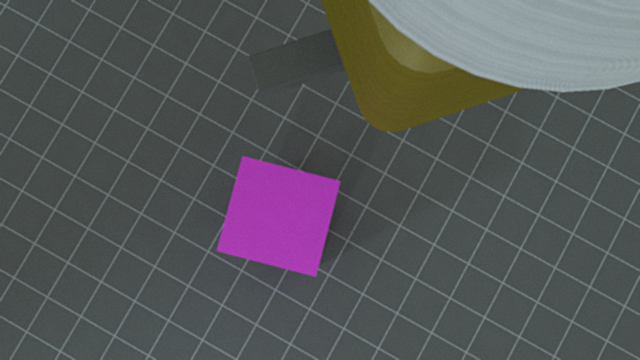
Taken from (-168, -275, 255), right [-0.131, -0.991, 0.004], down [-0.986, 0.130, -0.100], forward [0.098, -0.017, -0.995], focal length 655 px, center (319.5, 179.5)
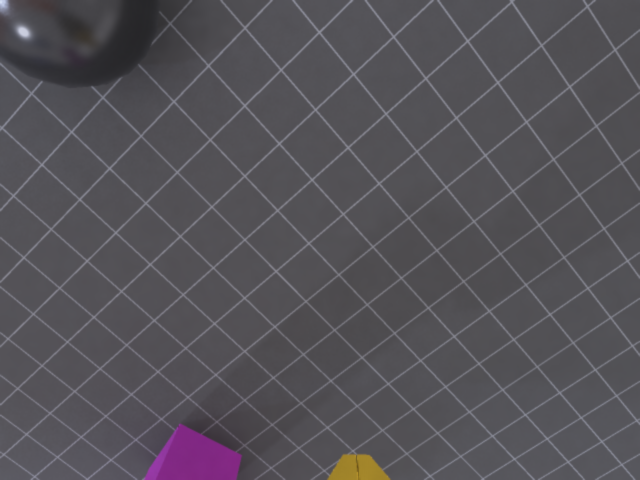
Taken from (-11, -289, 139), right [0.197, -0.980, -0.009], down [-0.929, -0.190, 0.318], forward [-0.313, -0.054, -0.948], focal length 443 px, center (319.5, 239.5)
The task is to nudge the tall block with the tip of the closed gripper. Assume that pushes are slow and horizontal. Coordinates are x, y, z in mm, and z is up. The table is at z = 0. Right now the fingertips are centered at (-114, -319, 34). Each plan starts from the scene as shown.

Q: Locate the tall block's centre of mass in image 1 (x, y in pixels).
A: (285, 221)

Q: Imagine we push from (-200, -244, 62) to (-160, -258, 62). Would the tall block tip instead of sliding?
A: Yes

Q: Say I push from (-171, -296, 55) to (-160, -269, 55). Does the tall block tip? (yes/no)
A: yes
